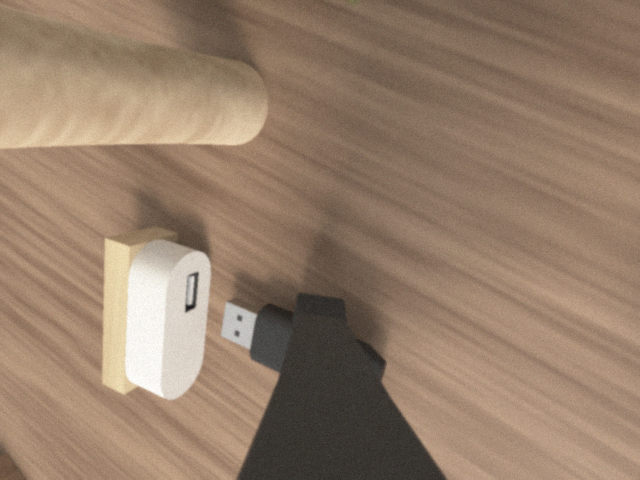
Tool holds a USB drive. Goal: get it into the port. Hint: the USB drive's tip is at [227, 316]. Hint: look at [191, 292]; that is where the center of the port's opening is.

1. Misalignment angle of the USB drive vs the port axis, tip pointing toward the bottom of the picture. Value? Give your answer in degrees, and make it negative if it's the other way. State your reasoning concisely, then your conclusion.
Tip at [227, 316]
20 mm back along its center line: [283, 341]
If it were straight, that would be at [283, 337]
The difference has a component of 3.3 px toward the bottom of the picture
At about 3.5 px/mm, that's 3.3 / 3.5 = 0.9 mm
Its back end leans asin(0.9 / 20) = 3° that way, so its tip points toward the top of the picture
=> -3

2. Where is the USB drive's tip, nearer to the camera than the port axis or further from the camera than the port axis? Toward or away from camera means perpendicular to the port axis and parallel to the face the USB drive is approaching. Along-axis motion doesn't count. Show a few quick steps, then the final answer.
Tip at [227, 316], port at [191, 292]
Gap along the axis ≈ 13.7 mm
Pushed straight in, it lands at [192, 303]
Its miss has a component of 4.4 px further from the camera
Scale that way ≈ 1.8 px/mm
Offset = 4.4 / 1.8 = 2.4 mm
=> Further

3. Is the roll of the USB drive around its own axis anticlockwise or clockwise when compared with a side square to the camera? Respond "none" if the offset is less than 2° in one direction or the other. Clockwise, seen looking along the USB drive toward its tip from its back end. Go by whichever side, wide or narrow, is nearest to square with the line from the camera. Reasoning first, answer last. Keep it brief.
Across its tip, its midline runs from [224, 333] to [230, 299]
Square to the camera, that would run from [218, 334] to [235, 298]
So it's rolled about 32° anticlockwise
=> Anticlockwise

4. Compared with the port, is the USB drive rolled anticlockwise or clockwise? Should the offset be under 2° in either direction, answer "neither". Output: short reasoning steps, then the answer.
Across its tip, its midline runs from [224, 333] to [230, 299]
Matched to the port, that would run from [224, 333] to [230, 299]
So it's rolled about 0°
=> neither

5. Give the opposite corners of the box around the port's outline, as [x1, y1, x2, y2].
[185, 272, 198, 312]

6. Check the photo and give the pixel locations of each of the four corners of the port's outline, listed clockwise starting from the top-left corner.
[188, 276], [198, 272], [195, 307], [185, 312]

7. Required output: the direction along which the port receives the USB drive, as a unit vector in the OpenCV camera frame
[-0.89, -0.26, 0.37]

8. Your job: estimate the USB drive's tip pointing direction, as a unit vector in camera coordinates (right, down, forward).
[-0.88, -0.31, 0.35]
